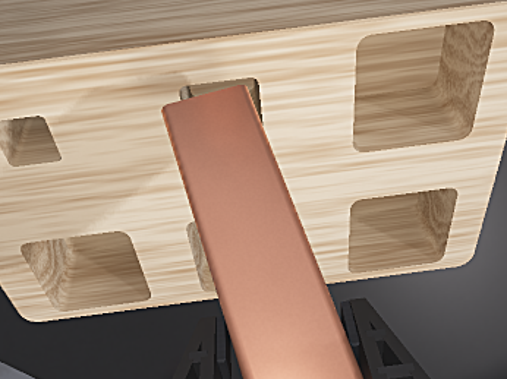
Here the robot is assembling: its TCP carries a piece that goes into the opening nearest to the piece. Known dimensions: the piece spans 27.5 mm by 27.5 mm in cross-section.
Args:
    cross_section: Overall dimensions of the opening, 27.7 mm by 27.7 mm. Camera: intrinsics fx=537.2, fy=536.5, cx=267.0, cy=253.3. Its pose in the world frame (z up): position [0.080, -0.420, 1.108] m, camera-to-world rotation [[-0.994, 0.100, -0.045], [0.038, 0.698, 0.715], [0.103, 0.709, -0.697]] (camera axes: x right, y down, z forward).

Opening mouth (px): (223, 117)
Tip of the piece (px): (209, 123)
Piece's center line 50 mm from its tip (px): (255, 256)
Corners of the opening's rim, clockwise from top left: (177, 86), (258, 76), (264, 144), (192, 153)
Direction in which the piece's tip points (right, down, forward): [-0.31, -0.86, 0.40]
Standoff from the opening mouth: 18 mm
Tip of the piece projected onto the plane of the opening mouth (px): (207, 95)
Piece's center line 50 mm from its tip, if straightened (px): (214, 226)
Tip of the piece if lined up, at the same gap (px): (226, 145)
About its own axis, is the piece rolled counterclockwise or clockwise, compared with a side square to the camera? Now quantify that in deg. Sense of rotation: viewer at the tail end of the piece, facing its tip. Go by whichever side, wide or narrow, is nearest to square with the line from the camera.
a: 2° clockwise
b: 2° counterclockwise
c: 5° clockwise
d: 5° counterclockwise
c
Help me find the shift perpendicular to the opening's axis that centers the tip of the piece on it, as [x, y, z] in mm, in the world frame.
[-4.6, 9.0, 0.0]
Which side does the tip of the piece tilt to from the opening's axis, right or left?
Left
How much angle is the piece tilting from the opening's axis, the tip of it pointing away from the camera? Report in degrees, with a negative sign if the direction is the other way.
-19
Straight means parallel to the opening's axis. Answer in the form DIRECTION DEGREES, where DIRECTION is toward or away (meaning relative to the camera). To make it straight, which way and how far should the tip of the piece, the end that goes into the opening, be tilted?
away 19
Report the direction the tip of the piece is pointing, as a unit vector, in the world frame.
[0.20, -0.33, -0.92]
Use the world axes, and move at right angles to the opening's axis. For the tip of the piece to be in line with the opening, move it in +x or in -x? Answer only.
-x
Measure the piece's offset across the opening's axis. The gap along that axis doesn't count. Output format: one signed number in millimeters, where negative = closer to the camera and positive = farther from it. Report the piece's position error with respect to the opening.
-9
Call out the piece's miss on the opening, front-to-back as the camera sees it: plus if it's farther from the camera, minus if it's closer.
-9 mm
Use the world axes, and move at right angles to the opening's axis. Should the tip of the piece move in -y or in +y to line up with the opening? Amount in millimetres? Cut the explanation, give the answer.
+y, 9 mm
